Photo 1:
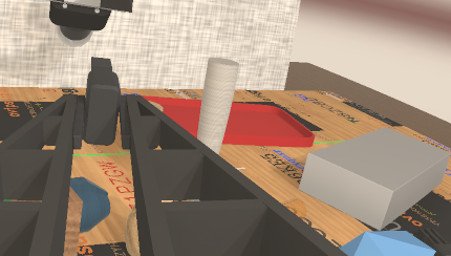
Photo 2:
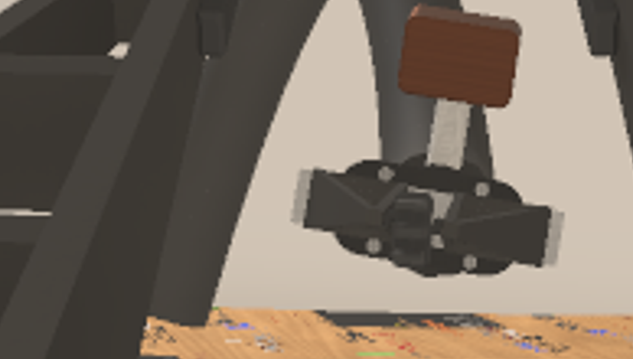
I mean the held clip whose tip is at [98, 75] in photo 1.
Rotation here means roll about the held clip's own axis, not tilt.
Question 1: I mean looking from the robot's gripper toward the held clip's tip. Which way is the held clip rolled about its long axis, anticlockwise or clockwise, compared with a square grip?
Clockwise

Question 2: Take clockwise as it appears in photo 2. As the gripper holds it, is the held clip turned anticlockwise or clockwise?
Anticlockwise

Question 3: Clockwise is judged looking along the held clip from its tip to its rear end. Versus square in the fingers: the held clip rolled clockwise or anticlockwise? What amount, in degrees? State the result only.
6 degrees anticlockwise

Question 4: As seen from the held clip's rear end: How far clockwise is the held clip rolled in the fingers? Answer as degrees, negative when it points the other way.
+6
